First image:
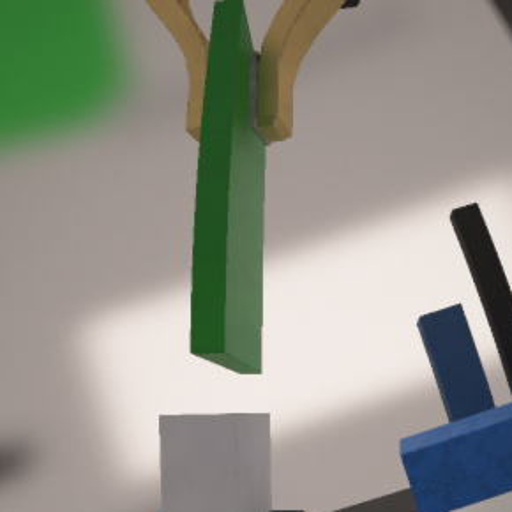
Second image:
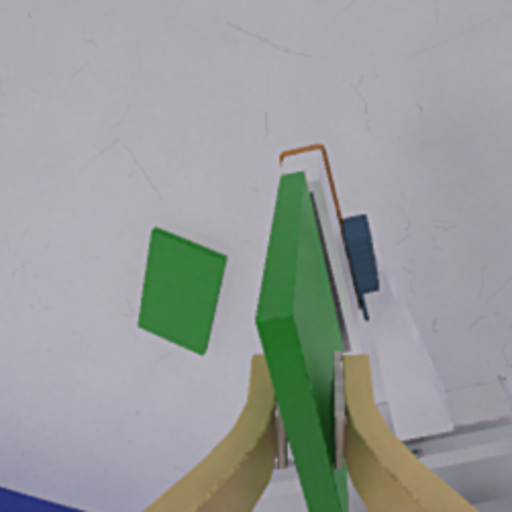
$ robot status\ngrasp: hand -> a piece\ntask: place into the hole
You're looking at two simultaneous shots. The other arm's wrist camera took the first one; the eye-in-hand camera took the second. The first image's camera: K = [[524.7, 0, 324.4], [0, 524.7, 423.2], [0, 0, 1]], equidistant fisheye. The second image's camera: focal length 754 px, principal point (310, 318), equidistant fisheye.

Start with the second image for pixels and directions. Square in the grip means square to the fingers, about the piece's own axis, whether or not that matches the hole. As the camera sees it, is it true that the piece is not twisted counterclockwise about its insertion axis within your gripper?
No
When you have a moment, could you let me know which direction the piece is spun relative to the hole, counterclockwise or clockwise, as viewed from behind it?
Clockwise
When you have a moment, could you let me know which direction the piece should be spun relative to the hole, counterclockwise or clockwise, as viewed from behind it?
Counterclockwise
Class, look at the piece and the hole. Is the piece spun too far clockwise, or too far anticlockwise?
clockwise
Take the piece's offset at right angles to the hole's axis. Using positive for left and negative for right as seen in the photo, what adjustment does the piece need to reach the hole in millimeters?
-3 mm
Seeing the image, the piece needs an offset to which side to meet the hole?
The right
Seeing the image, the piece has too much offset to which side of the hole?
The left
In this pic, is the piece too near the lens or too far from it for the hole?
Too near
